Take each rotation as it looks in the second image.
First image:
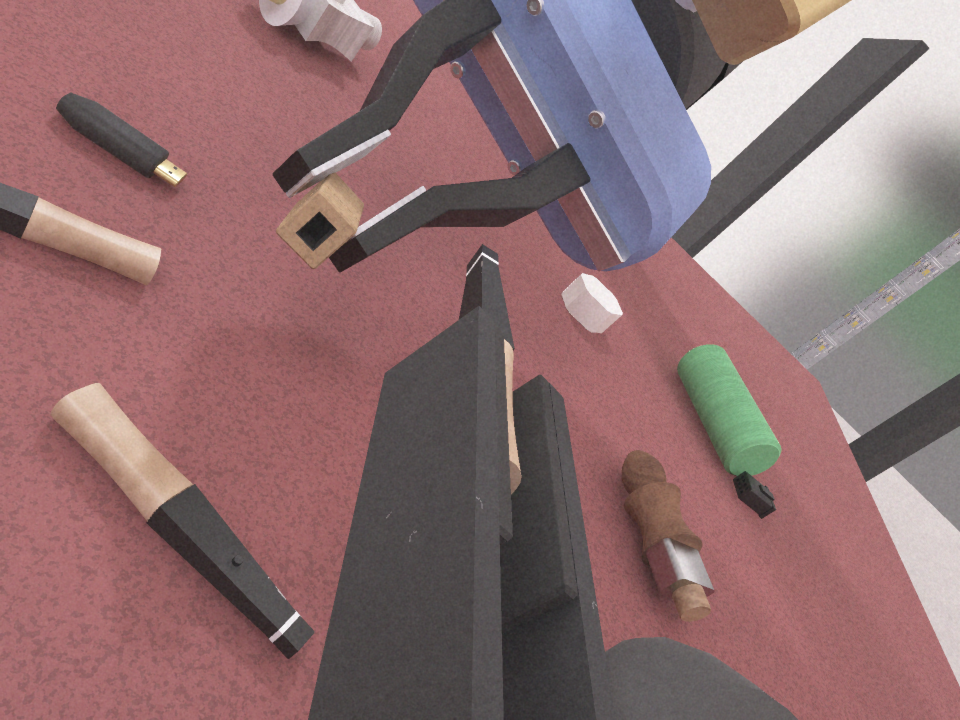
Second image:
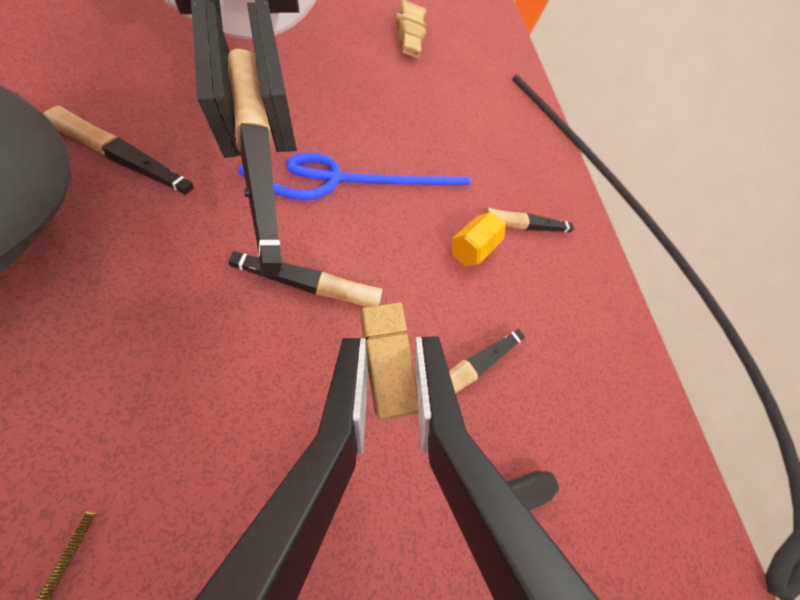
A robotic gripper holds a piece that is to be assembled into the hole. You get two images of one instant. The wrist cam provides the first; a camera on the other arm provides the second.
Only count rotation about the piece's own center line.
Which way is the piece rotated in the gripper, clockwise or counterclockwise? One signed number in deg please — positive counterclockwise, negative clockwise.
-17
